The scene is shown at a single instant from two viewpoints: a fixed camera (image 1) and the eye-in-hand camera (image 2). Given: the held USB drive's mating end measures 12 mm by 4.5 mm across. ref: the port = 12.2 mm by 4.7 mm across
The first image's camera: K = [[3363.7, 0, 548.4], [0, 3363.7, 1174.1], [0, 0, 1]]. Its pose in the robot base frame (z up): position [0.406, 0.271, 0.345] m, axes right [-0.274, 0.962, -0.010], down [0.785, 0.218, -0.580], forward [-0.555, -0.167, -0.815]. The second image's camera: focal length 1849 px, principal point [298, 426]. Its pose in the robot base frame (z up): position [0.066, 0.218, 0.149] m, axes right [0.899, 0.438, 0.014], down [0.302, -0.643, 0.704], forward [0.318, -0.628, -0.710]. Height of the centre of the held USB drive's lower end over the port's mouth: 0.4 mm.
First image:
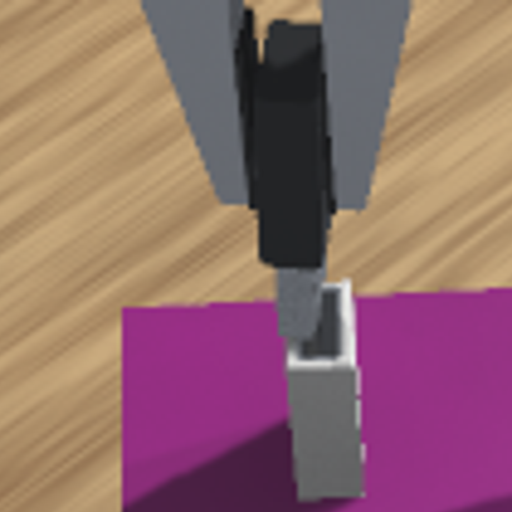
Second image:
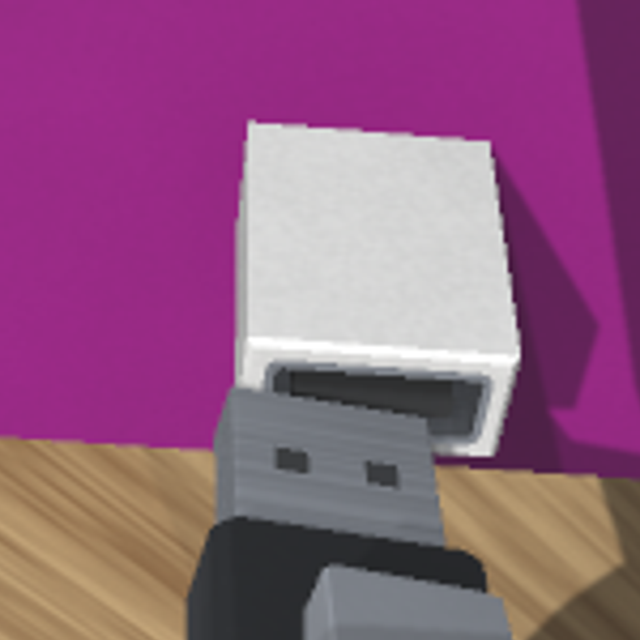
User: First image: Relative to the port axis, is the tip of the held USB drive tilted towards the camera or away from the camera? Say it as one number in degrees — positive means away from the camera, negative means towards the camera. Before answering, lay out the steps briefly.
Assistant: Tip at [302, 305]
30 mm back along its center line: [293, 105]
If it were straight, that would be at [284, 99]
The difference has a component of 6.2 px towards the camera
At about 5.46 px/mm, that's 6.2 / 5.46 = 1.1 mm
Its tail end leans asin(1.1 / 30) = 2° that way, so its tip points away from the camera
=> 2
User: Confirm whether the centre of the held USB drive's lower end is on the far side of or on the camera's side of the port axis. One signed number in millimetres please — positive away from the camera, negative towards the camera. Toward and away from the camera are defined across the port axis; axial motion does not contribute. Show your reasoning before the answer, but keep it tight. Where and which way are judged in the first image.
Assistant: The first image: tip at [302, 305], port at [318, 323]
The second image: tip at [320, 427], port at [374, 403]
Let g be the gap along the axis, d the offset away from the first image's camera, and s the offset to the right in the first image
s ≈ -1.8 mm
In the first image it looks 2.3 mm out along the axis: 0.76 g + 0.65 d = 2.3
In the second image it looks -3.3 mm across the axis (right is positive): -0.99 d + 0.15 s = -3.3
Solving: g = 0.4 mm, d = 3.1 mm
=> 3.1
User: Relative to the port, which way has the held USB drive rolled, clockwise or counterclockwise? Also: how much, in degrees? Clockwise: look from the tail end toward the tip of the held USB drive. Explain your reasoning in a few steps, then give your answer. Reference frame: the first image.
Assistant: Across its tip, its midline runs from [284, 303] to [320, 306]
Matched to the port, that would run from [284, 305] to [320, 304]
So it's rolled about 9° clockwise
=> 9 degrees clockwise
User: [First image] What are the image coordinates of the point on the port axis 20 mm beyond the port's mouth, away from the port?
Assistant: [307, 189]
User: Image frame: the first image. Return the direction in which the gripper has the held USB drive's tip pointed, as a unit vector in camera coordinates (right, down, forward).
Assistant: [-0.03, 0.55, 0.83]
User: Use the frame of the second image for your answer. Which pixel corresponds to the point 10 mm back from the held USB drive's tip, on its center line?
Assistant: [331, 550]
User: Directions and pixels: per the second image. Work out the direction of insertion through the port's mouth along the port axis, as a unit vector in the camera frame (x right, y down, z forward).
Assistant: [-0.01, -0.70, 0.71]
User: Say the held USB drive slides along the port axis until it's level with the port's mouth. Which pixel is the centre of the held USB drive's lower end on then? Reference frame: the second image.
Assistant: [320, 422]
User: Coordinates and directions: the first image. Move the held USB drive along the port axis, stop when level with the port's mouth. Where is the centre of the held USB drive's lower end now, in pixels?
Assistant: [302, 307]
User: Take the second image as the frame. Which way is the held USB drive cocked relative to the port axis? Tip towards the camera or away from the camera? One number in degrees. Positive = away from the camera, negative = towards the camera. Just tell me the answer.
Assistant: 2
